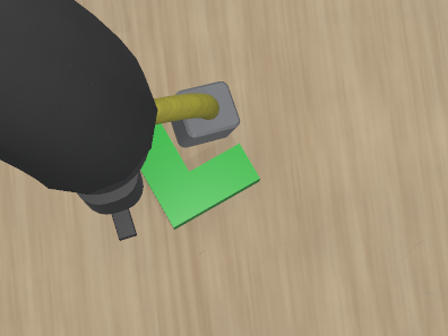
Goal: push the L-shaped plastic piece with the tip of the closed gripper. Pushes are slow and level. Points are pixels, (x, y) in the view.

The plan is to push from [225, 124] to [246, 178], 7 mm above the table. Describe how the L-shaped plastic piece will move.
It slides, and turns clockwise by about 35° (seen from above).
